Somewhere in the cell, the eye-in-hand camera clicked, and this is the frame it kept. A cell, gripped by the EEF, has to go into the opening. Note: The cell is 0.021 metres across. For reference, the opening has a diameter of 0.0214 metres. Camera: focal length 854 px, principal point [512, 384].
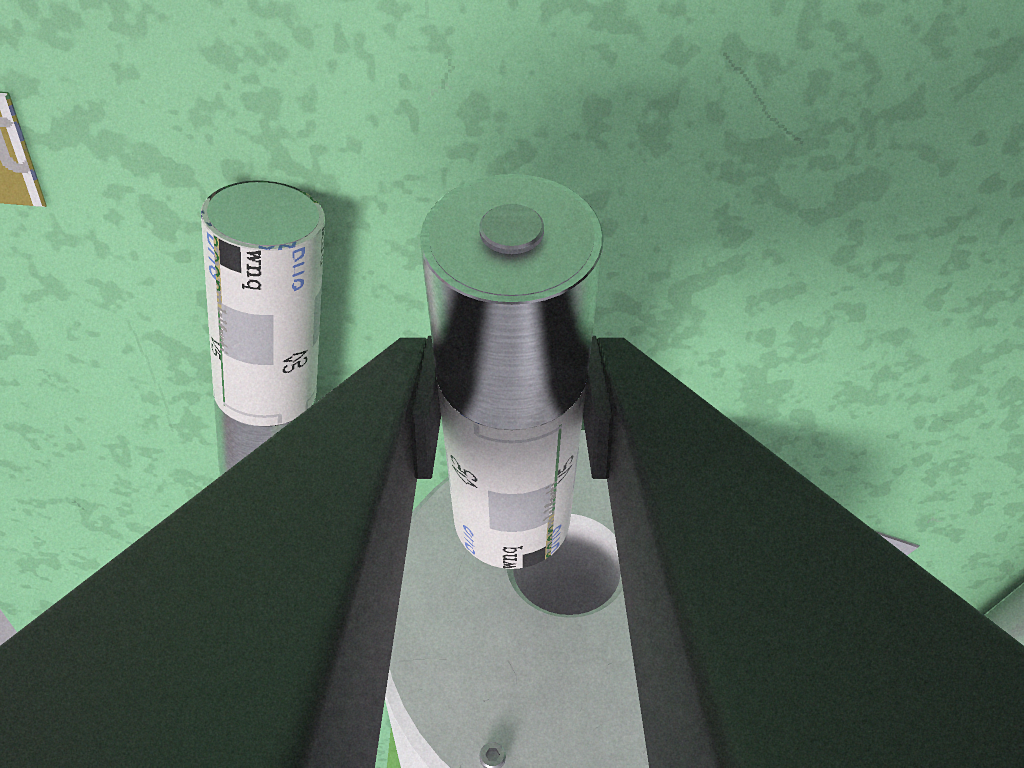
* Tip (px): [512, 515]
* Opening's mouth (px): [567, 562]
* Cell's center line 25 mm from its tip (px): [512, 441]
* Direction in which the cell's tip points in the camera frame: [0.00, 0.59, 0.81]
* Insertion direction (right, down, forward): [0.00, 0.71, 0.70]
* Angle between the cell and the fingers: 63°
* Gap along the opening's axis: 18 mm
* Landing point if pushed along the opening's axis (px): [512, 571]
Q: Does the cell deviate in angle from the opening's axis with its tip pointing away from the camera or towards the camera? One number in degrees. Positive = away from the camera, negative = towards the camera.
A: 9
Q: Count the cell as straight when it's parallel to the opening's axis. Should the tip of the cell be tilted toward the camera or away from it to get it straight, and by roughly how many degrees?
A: Toward the camera, 9°
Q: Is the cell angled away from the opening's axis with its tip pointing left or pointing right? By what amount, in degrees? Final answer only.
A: 0°
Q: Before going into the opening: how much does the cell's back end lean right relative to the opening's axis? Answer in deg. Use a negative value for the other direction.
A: 0
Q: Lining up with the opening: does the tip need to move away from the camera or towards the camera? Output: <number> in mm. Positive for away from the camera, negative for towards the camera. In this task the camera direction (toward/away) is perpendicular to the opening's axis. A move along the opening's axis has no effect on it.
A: 3
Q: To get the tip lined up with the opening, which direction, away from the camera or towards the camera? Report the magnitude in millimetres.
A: 3 mm away
